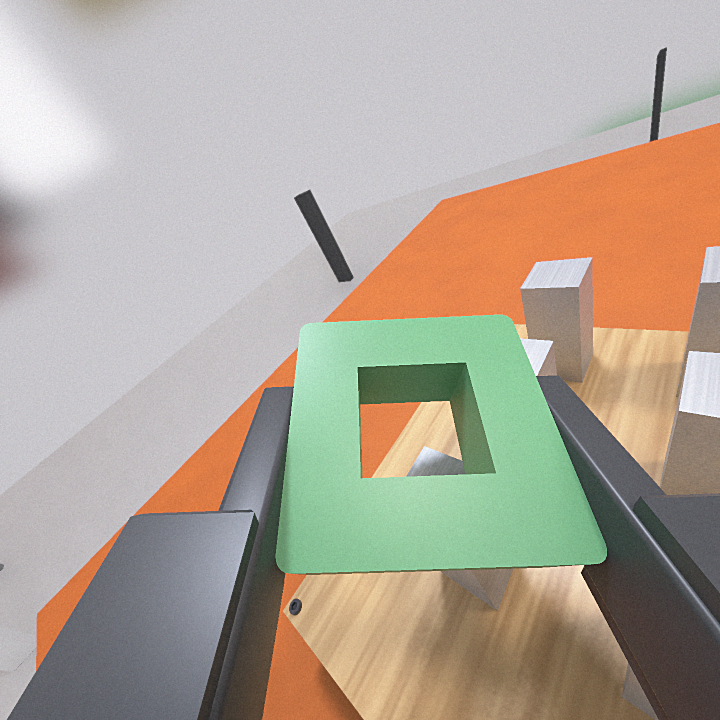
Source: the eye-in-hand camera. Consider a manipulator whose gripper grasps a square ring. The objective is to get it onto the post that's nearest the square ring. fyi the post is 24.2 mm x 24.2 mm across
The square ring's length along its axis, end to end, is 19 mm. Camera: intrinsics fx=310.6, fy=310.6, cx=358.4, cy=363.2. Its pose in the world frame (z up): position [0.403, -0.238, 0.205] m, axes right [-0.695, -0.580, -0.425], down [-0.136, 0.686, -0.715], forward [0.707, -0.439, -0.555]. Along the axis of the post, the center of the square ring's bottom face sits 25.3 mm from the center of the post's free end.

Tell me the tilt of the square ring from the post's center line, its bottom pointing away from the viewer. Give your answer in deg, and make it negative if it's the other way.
24
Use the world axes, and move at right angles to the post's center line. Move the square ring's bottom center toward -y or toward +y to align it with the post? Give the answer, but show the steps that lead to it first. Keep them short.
Move to the right ≈ 0.6 mm, along [-0.54, -0.84, 0.00]
Move away from the viewer ≈ 0.6 mm, along [0.84, -0.54, 0.00]
y: 0.6 × -0.84 + 0.6 × -0.54 = -0.8 mm
Final answer: -y
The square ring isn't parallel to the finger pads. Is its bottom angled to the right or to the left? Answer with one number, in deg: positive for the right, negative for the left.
0
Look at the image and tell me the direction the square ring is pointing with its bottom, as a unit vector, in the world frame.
[0.48, 0.01, -0.88]
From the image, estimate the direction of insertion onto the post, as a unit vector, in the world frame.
[0.00, 0.00, -1.00]
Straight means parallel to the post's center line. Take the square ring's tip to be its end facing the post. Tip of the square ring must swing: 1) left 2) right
2
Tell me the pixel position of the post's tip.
[438, 489]
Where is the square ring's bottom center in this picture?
[410, 446]
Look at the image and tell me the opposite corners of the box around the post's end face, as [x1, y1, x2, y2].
[387, 446, 492, 548]
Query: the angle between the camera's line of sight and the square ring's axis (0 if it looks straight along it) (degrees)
21 degrees
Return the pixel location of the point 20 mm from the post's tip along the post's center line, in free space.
[417, 454]
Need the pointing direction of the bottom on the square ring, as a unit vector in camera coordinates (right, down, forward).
[0.04, 0.57, 0.82]
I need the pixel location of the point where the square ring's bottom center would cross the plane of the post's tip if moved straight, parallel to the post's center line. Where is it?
[437, 492]
